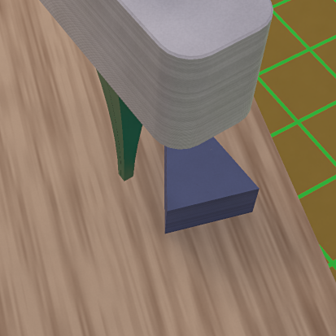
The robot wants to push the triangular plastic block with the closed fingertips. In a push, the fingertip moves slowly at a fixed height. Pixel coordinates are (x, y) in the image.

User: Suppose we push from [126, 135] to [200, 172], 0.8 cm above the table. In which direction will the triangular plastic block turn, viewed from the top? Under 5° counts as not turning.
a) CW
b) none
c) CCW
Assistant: a
